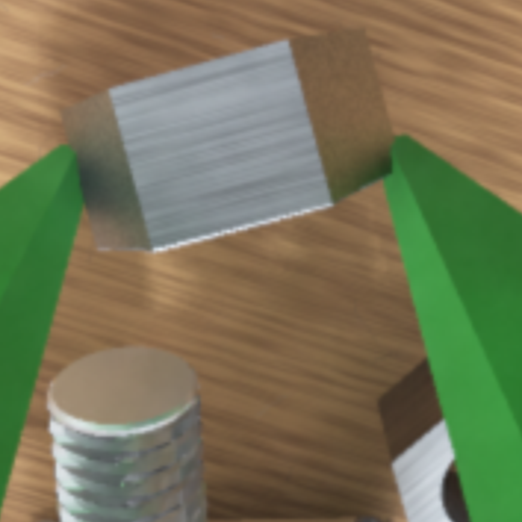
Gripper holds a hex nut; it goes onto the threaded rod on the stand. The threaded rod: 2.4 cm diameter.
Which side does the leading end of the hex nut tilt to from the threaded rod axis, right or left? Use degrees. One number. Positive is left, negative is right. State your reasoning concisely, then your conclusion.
Leading end at (248,210)
20 mm back along its center line: (210,72)
If it were straight, that would be at (243,70)
The difference has a component of 30.2 px left
At about 7.28 px/mm, that's 30.2 / 7.28 = 4.1 mm
Its rear end leans asin(4.1 / 20) = 12° that way, so its leading end points right
=> -12

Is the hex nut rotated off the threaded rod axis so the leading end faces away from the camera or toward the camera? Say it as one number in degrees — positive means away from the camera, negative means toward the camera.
-16

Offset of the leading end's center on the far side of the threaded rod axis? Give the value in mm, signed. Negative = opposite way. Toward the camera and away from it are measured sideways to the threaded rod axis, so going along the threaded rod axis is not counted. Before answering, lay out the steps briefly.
Leading end at (248,210), threaded rod at (123,382)
Gap along the axis ≈ 29.0 mm
Pushed straight on, it lands at (254,391)
Its miss has a component of 18.3 px toward the camera
Scale that way ≈ 3.64 px/mm
Offset = 18.3 / 3.64 = 5.0 mm
=> -5.0

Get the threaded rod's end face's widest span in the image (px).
143 px

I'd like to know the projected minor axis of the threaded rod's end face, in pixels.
76 px

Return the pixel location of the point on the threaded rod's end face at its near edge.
(120,424)

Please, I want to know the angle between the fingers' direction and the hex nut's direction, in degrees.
111°

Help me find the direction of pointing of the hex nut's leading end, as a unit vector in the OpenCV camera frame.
[0.26, 0.97, 0.01]

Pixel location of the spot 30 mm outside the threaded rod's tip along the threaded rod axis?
(108,199)
